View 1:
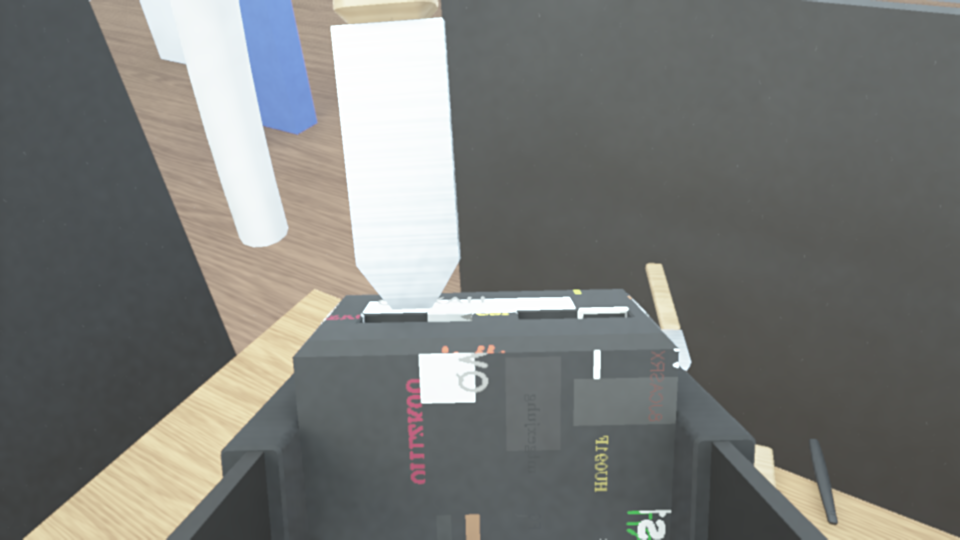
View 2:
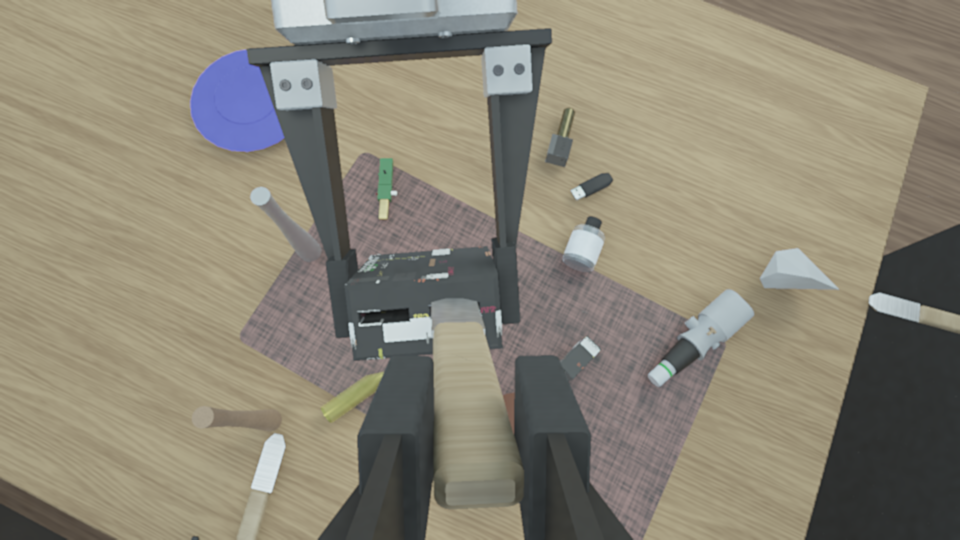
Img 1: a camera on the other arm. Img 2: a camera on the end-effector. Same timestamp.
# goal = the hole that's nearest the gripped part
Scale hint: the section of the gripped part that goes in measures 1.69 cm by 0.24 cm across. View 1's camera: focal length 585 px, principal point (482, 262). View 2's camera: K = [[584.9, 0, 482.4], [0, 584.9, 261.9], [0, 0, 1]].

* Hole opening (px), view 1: (416, 316)
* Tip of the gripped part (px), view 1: (412, 308)
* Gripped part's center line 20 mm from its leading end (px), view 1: (402, 188)
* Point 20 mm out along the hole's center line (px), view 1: (410, 204)
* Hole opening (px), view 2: (455, 310)
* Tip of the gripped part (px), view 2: (453, 300)
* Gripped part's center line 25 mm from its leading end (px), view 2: (456, 316)
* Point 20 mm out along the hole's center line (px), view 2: (454, 324)
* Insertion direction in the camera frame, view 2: [-0.05, -0.17, 0.98]
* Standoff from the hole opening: 3.1 mm
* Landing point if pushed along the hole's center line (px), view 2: (453, 298)
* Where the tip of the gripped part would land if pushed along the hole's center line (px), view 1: (413, 326)

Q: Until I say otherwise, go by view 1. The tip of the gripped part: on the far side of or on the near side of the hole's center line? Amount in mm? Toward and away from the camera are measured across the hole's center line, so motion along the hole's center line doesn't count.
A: 5.1 mm to the near side

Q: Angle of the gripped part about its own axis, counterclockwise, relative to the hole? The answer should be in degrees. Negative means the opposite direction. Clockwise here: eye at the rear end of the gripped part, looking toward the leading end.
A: -4

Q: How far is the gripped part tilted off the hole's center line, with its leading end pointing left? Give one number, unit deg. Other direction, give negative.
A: -2

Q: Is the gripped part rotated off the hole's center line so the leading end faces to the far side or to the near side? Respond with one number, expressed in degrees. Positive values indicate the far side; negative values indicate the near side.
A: 0

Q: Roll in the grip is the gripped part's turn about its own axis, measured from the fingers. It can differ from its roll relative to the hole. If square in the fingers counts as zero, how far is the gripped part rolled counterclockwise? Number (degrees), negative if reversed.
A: 0

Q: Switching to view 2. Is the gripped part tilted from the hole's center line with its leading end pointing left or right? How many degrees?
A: 2 deg left

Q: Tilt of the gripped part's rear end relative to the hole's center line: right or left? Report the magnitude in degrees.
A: 2 deg right
